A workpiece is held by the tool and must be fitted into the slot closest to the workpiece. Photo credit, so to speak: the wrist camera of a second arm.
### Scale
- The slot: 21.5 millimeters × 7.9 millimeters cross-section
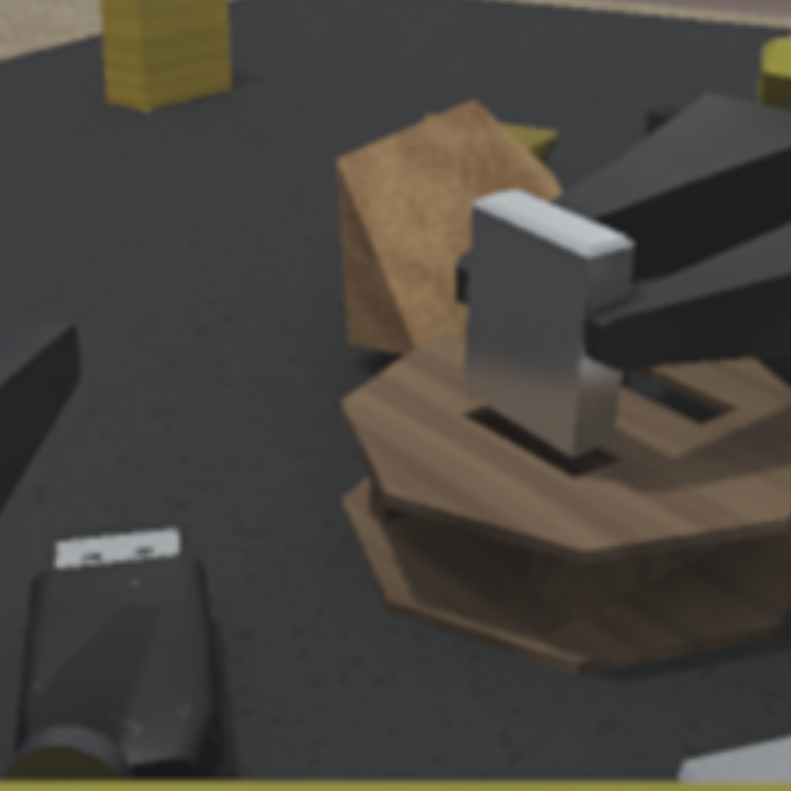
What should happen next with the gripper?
It's lined up and straight, so slide it straight in.
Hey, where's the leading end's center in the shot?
(536, 420)
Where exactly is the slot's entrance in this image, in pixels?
(538, 436)
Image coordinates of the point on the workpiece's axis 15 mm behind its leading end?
(544, 311)
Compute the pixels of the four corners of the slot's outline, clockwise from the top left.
(460, 414), (505, 398), (620, 459), (574, 479)
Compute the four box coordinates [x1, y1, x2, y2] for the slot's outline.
[460, 398, 620, 479]
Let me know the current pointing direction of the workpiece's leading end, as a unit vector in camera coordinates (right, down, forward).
[-0.05, 0.92, 0.39]
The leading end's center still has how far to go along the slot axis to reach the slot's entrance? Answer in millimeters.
2.3 mm
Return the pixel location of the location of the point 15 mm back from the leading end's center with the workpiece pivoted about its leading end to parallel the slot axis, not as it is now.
(540, 310)
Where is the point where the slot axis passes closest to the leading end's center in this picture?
(538, 420)
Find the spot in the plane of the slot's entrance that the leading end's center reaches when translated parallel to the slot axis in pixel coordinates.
(535, 435)
